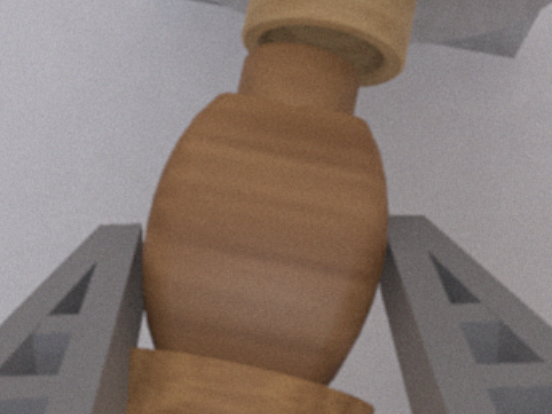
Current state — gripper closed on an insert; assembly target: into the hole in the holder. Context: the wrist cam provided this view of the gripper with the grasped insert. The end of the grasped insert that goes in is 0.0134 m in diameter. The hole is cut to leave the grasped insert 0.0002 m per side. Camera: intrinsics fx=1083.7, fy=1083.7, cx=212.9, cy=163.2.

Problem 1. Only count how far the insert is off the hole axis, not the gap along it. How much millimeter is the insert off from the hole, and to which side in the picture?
1.8 mm to the left
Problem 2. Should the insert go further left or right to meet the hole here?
right
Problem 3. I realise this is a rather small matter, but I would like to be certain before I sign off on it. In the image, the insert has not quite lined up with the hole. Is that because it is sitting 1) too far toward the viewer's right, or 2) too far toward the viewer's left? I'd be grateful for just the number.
2
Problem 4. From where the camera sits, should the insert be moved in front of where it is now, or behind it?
in front
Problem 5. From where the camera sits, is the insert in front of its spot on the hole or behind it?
behind
